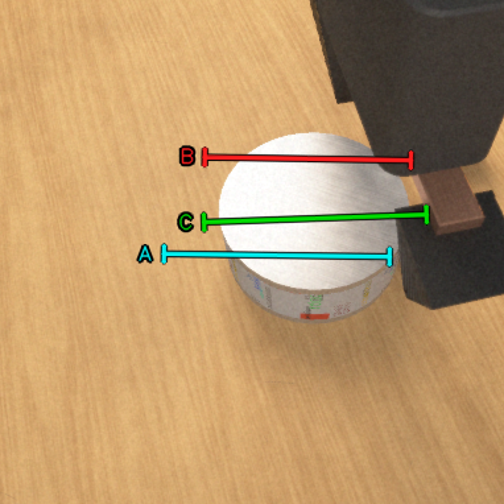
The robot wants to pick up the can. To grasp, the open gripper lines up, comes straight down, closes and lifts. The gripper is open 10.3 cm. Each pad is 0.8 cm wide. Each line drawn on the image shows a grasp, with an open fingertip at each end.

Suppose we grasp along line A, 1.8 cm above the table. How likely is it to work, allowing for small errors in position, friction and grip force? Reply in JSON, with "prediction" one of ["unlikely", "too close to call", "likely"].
{"prediction": "unlikely"}
